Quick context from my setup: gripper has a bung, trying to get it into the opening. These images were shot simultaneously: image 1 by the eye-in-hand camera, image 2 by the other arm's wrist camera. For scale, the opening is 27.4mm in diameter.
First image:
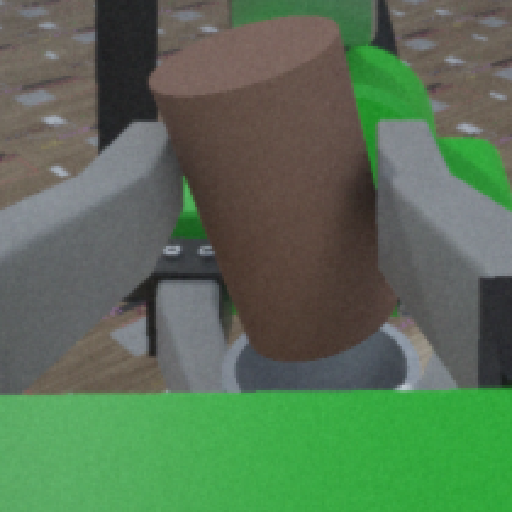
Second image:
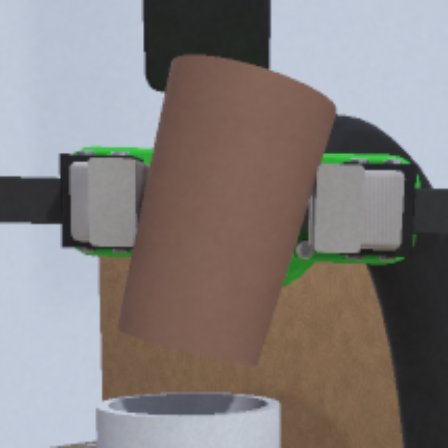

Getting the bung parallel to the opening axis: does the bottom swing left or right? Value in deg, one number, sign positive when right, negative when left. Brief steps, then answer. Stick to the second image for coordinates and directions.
Bottom at [187, 346]
30 mm back along its center line: [232, 173]
If it were straight, that would be at [185, 166]
The difference has a component of 47.1 px right
At about 6.03 px/mm, that's 47.1 / 6.03 = 7.8 mm
Its top leans asin(7.8 / 30) = 15° that way, so its bottom points left
So: +15

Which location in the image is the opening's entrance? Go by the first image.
[321, 365]

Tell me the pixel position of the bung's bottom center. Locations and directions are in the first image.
[322, 310]

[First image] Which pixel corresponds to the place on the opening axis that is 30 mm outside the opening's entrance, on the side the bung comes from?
[323, 193]

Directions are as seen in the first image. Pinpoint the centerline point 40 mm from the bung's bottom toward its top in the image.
[252, 79]

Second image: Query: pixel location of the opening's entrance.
[188, 403]

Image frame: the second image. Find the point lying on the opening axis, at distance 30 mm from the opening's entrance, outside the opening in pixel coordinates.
[186, 227]

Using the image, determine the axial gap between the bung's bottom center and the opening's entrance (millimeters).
9.8 mm

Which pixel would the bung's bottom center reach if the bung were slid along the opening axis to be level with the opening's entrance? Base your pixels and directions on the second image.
[188, 403]

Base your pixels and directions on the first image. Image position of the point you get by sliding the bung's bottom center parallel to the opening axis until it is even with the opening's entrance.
[321, 364]
